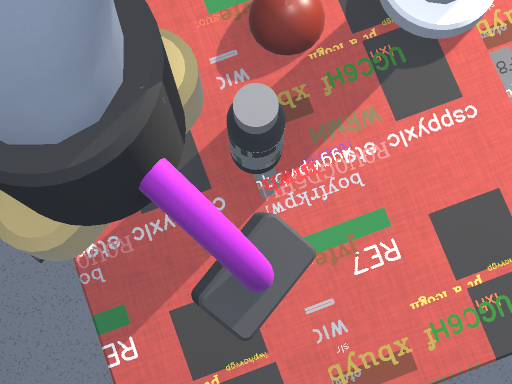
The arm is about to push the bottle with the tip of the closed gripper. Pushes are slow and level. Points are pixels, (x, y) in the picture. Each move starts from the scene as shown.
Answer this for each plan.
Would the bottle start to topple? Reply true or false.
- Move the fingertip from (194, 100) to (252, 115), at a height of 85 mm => true
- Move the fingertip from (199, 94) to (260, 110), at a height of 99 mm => true
